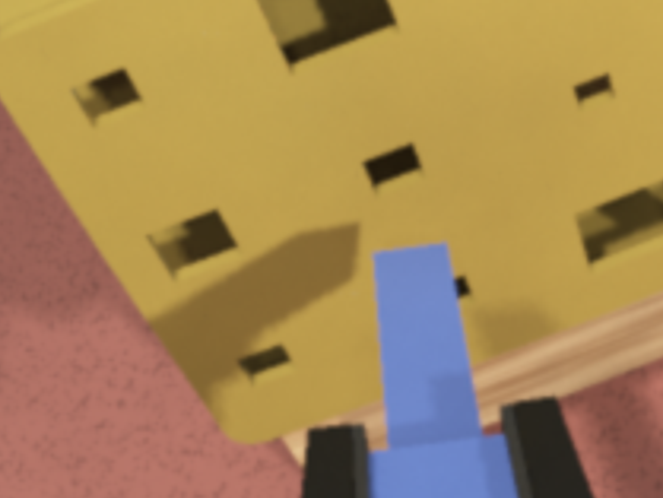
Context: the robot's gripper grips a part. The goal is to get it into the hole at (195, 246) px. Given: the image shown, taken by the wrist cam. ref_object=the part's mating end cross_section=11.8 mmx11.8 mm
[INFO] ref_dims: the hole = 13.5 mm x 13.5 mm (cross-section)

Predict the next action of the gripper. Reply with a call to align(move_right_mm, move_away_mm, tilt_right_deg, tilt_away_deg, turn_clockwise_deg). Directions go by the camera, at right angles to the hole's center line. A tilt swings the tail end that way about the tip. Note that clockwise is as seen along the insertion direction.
align(-34.1, 6.1, 7, 22, -12)
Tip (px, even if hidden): [413, 278]
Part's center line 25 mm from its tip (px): [424, 355]
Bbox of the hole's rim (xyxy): [145, 208, 244, 282]
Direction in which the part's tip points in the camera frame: [-0.04, -0.35, 0.94]
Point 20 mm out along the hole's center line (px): [211, 330]
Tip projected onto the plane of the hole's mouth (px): [378, 173]
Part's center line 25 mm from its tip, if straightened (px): [454, 397]
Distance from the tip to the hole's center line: 34.6 mm
